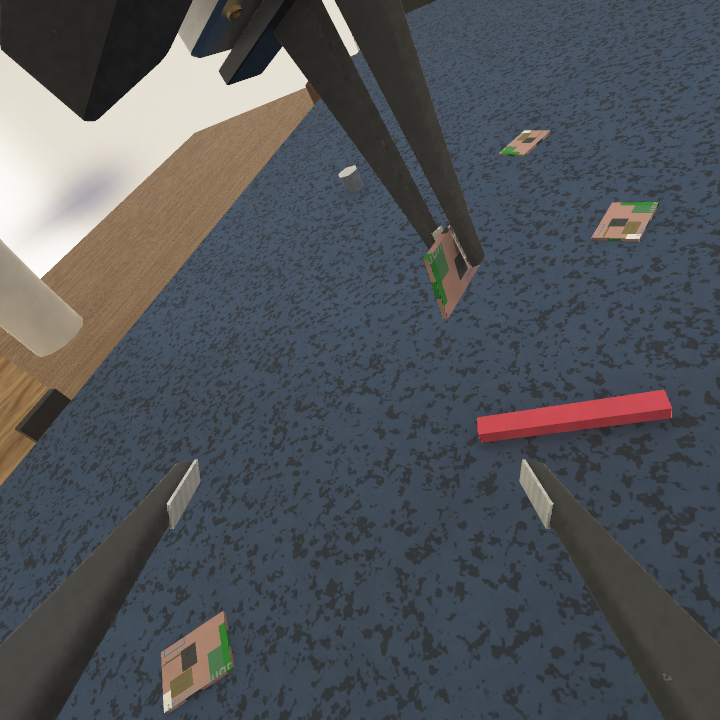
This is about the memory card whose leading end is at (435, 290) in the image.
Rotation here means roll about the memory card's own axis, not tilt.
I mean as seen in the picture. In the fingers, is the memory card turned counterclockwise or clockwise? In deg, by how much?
clockwise, 18.6°
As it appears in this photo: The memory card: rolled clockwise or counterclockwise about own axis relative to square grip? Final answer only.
clockwise
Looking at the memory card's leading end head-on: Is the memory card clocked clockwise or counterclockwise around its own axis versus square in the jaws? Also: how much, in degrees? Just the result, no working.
clockwise, 18.6°
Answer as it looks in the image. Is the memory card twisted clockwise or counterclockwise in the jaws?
clockwise
